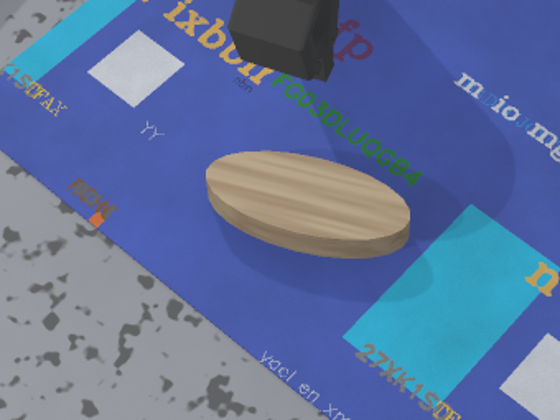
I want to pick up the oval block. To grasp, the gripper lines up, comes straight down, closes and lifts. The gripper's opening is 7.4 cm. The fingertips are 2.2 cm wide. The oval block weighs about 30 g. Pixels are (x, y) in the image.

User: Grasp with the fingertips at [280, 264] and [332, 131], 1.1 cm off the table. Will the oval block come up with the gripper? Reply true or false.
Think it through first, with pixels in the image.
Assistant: Way in: clear.
The fingers overlap it by 0.5 cm from their tips.
Width at the pads: 4.0 cm
Once gripped, the pads press on it head-on.
Weight: about 30 g
Center of mass: [307, 204], 0.1 cm horizontally from the middle of where it's gripped
The pads can hold that.
Answer: true
